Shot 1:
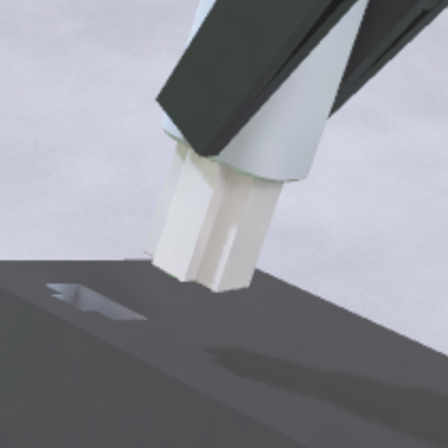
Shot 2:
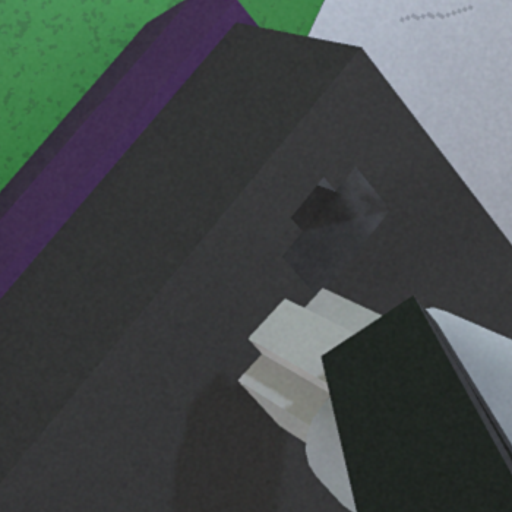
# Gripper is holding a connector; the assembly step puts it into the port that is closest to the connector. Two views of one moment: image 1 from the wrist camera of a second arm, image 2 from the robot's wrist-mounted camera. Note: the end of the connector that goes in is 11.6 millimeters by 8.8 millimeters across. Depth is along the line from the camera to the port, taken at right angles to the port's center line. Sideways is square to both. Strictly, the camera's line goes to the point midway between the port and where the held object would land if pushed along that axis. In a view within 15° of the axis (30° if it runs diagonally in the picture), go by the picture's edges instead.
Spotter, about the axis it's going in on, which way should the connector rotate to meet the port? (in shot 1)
Counterclockwise

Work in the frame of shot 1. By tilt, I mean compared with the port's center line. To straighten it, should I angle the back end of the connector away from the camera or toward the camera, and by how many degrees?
Away from the camera, 6.9 degrees

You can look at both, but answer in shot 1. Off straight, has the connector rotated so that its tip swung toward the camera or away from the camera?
Away from the camera

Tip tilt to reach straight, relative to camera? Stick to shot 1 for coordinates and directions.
6.9° toward the camera.

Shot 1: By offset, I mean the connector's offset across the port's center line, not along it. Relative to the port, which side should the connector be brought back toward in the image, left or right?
Left

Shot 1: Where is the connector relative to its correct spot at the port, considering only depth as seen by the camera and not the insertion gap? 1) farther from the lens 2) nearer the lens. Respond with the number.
2
